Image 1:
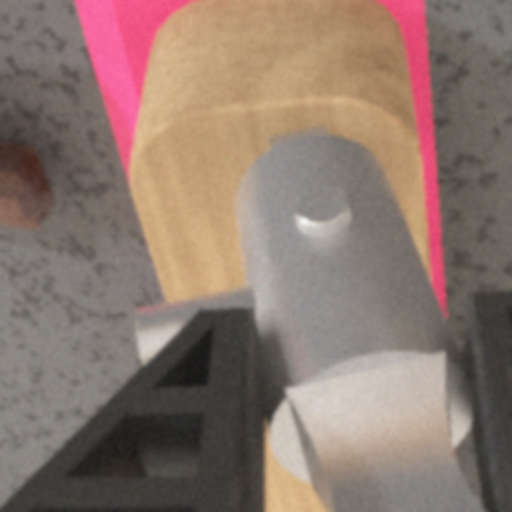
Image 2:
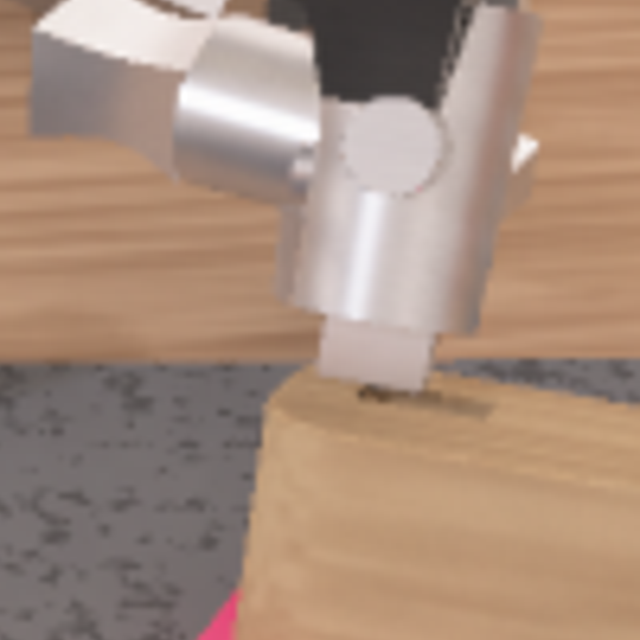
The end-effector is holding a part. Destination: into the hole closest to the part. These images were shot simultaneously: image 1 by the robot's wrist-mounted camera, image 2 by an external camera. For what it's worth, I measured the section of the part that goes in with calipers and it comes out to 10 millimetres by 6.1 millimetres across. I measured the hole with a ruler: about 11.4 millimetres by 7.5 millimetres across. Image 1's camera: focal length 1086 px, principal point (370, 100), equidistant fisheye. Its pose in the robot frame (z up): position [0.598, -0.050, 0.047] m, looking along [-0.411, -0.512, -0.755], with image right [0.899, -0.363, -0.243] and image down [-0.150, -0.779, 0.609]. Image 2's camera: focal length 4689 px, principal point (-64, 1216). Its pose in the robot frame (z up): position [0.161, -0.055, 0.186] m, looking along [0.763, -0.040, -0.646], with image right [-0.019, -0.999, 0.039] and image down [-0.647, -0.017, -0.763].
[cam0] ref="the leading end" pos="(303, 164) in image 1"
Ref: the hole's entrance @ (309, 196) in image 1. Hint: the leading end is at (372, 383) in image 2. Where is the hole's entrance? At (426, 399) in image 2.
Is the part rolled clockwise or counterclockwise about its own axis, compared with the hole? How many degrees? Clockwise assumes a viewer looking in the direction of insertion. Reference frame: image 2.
counterclockwise, 1°
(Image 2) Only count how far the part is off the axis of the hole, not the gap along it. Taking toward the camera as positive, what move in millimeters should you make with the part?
0.6 mm
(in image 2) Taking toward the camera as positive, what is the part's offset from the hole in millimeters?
-0.6 mm
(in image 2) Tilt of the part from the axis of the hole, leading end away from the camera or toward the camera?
toward
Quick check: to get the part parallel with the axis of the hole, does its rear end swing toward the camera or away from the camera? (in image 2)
toward
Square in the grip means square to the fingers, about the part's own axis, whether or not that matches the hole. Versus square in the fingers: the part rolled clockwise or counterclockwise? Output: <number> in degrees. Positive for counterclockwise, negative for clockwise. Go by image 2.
4
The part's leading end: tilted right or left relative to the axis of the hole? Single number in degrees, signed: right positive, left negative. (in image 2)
-1
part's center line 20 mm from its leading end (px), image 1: (339, 299)
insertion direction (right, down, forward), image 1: [-0.06, -0.61, 0.79]
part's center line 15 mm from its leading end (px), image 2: (401, 220)
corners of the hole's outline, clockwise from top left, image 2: (372, 381), (491, 401), (480, 418), (359, 397)
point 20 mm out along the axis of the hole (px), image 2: (460, 184)
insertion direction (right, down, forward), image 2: [-0.12, 0.91, 0.40]
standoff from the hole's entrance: 0.0007 m
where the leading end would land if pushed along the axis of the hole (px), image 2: (371, 390)
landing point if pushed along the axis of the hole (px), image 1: (303, 160)
